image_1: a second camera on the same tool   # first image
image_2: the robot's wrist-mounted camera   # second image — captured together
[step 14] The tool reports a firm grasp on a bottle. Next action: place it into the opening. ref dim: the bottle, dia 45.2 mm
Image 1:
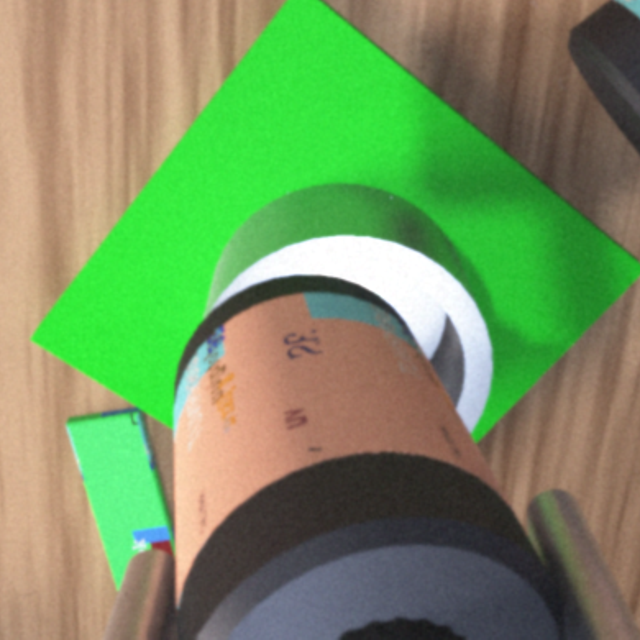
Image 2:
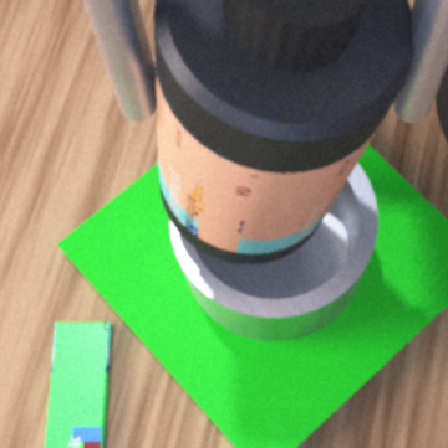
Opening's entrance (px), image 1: (344, 375)
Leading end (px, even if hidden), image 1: (299, 383)
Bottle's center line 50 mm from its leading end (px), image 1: (349, 566)
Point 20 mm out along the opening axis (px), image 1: (348, 433)
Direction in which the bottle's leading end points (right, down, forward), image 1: [-0.20, -0.35, 0.92]
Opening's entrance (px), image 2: (273, 216)
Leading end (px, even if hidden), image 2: (244, 186)
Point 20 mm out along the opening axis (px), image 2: (274, 187)
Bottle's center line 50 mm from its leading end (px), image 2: (271, 84)
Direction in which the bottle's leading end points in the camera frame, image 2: [-0.14, 0.25, 0.96]
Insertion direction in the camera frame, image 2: [0.00, 0.26, 0.97]
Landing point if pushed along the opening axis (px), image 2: (246, 199)
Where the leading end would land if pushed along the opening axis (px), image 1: (300, 358)
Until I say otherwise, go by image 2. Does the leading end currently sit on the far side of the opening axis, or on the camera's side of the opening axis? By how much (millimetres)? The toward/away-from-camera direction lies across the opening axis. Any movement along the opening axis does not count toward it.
Far side, 6 mm
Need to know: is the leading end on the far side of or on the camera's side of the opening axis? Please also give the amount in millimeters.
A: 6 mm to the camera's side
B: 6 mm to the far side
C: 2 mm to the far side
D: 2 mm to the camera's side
B
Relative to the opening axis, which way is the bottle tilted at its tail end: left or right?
Right
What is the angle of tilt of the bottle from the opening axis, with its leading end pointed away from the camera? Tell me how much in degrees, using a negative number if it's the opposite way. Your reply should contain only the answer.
+1
